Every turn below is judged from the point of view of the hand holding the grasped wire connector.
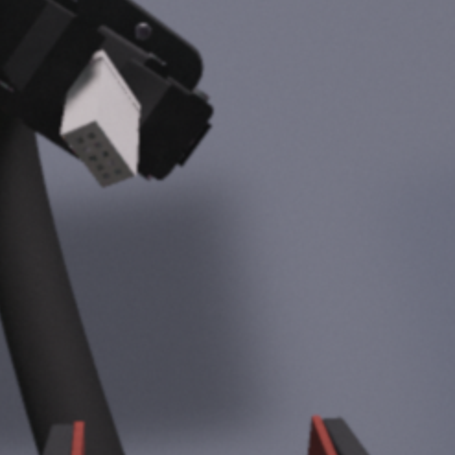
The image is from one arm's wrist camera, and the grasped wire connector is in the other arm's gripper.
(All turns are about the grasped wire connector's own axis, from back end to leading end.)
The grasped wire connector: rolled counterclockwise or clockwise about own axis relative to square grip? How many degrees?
Counterclockwise, 22.4°
